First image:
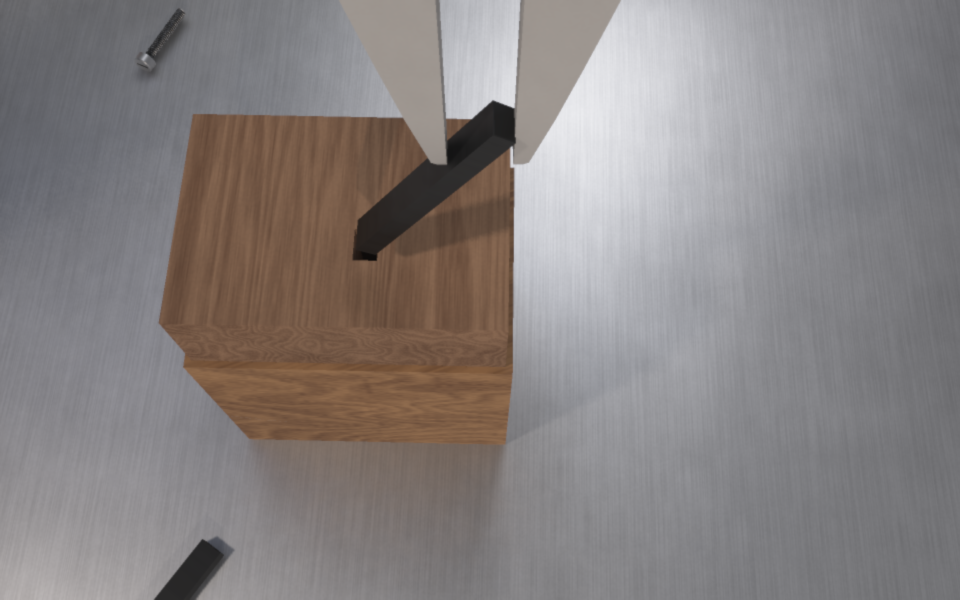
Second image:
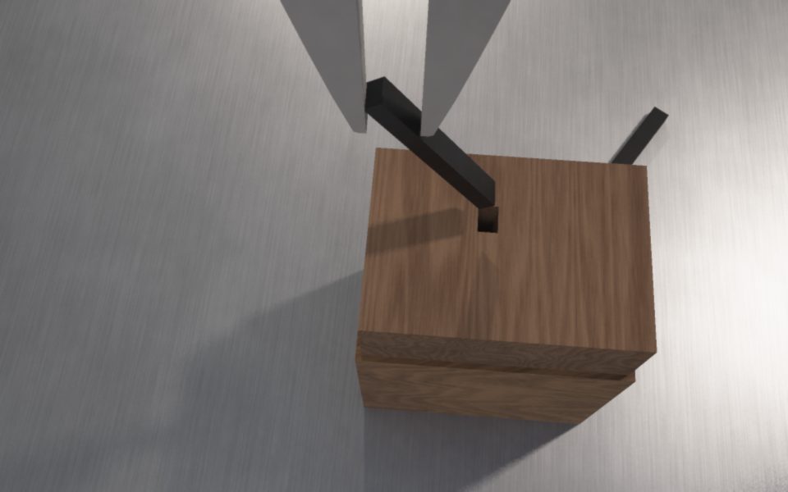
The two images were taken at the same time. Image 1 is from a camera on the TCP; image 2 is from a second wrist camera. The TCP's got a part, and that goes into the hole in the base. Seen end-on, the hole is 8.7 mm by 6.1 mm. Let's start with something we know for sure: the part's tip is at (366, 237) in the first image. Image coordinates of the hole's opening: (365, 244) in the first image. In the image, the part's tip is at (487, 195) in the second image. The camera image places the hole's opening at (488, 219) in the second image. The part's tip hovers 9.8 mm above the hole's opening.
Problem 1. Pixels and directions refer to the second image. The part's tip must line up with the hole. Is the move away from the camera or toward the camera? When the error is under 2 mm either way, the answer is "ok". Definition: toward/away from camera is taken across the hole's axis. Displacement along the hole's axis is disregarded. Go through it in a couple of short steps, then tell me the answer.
The second image: tip at (487, 195), hole at (488, 219)
The first image: tip at (366, 237), hole at (365, 244)
Let g be the gap along the axis, d the offset away from the second image's camera, and s the offset to the right in the second image
s ≈ -2.0 mm
In the second image it looks 6.5 mm out along the axis: 0.43 g + 0.9 d + 0.01 s = 6.5
In the first image it looks 1.6 mm out along the axis: 0.45 g - 0.79 d + 0.42 s = 1.6
Solving: g = 9.9 mm, d = 2.5 mm
=> Toward
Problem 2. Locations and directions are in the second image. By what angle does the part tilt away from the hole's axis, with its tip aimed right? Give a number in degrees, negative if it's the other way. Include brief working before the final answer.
Tip at (487, 195)
50 mm back along its center line: (393, 110)
If it were straight, that would be at (512, 97)
The difference has a component of 113.0 px left
At about 4.3 px/mm, that's 113.0 / 4.3 = 26.3 mm
Its back end leans asin(26.3 / 50) = 32° that way, so its tip points right
=> +32
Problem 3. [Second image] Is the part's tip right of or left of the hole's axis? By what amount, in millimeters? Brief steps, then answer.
Tip at (487, 195), hole at (488, 219)
Gap along the axis ≈ 9.8 mm
Pushed straight in, it lands at (483, 210)
Its miss has a component of 6.6 px left
Scale that way ≈ 3.37 px/mm
Offset = 6.6 / 3.37 = 2.0 mm
=> Left, 2.0 mm
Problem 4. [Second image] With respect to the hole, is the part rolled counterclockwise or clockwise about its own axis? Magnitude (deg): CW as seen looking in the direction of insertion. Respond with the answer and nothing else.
Counterclockwise, 1 degree
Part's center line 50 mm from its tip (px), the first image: (480, 141)
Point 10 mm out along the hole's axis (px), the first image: (361, 226)
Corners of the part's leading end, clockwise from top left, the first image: (357, 220), (376, 225), (375, 255), (355, 250)
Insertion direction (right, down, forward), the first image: [0.00, 0.38, 0.92]
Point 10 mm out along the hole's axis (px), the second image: (492, 204)
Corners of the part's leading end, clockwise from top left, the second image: (479, 185), (495, 181), (495, 205), (479, 209)
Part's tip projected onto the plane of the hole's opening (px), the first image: (370, 255)
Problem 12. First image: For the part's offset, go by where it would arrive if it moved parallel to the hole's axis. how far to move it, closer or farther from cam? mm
farther, 3.2 mm
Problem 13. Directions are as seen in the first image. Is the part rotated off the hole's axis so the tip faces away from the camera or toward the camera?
Away
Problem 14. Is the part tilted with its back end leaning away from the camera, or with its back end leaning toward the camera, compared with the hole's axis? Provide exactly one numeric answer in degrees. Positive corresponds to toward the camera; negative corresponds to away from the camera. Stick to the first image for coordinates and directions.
+10
